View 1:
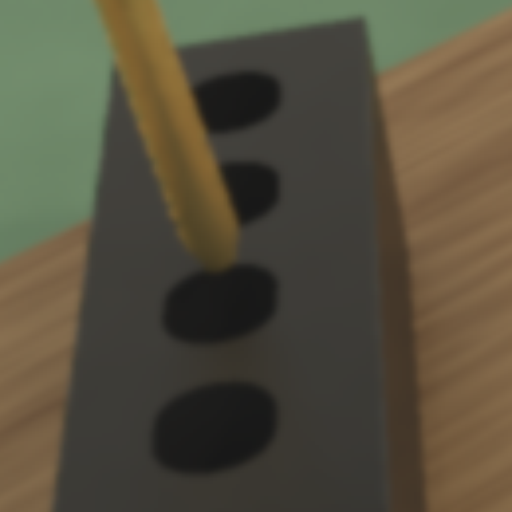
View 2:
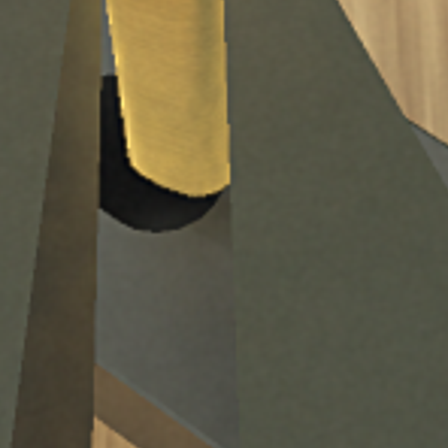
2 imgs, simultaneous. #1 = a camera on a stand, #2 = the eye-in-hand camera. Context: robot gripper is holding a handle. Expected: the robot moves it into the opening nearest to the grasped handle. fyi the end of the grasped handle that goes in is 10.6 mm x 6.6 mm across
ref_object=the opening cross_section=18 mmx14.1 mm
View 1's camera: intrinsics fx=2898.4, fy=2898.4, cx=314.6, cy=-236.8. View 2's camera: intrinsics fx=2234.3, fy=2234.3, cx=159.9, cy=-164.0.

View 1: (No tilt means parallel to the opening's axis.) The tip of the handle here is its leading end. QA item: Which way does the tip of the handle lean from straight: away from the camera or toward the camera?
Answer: The tip leans 2° away from the camera.
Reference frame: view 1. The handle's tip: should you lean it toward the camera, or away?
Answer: toward
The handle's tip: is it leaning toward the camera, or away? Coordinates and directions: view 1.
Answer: away
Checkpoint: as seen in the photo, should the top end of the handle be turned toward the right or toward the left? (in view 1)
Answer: right
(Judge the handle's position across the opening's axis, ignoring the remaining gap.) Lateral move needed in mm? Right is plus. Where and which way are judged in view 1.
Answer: -1 mm
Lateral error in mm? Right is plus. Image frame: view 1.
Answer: 1 mm
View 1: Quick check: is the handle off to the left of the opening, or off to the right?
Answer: It's off to the right.
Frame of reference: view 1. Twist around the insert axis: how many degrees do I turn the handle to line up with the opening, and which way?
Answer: 15°, clockwise
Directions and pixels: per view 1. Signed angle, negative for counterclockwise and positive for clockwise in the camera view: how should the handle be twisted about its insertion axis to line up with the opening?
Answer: 15°
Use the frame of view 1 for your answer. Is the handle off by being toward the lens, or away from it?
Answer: Away from the lens, 5 mm.
